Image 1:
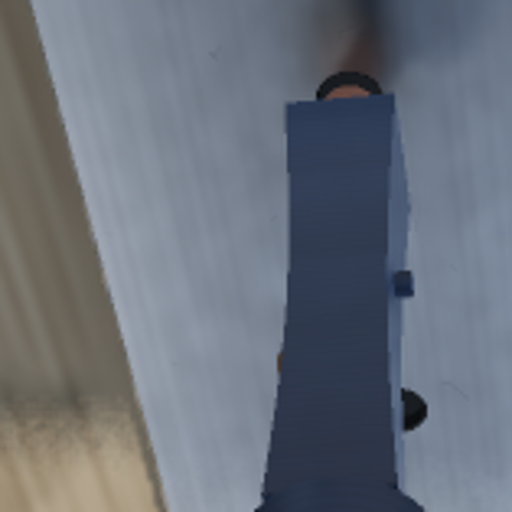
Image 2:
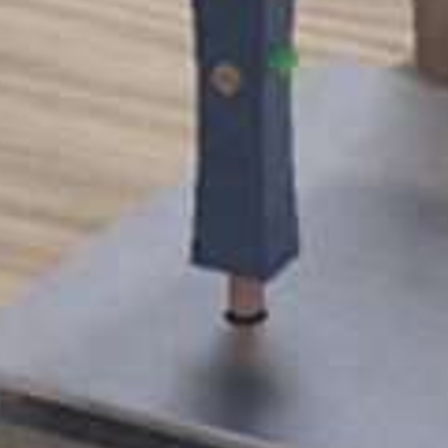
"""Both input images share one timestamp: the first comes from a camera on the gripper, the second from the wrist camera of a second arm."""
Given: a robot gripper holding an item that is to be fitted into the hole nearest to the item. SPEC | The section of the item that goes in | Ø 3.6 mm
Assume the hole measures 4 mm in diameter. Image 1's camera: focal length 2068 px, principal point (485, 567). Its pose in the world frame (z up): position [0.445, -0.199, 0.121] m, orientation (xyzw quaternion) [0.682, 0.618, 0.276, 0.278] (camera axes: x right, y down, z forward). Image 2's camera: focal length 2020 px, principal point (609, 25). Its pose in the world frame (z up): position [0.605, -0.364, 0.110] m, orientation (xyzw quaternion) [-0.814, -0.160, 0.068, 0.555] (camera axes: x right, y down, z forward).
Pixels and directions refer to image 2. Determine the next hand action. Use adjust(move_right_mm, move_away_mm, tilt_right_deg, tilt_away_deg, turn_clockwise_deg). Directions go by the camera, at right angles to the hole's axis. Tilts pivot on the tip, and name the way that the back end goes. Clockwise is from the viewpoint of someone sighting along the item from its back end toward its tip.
adjust(0.0, 0.0, 0, 0, 0)
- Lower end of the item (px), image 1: (350, 108)
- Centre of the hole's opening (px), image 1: (350, 100)
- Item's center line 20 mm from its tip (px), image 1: (346, 305)
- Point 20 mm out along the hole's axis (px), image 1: (346, 297)
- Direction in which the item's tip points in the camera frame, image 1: [-0.03, -0.72, 0.70]
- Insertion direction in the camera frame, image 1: [-0.03, -0.72, 0.69]
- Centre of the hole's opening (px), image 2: (245, 314)
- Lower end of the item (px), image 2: (246, 307)
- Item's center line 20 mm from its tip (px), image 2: (244, 122)
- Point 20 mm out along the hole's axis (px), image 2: (245, 131)
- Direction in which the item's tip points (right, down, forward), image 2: [-0.06, 0.93, 0.37]
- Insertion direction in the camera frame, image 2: [-0.07, 0.92, 0.38]
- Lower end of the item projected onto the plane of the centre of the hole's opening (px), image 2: (246, 314)
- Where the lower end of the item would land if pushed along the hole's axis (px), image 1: (350, 101)
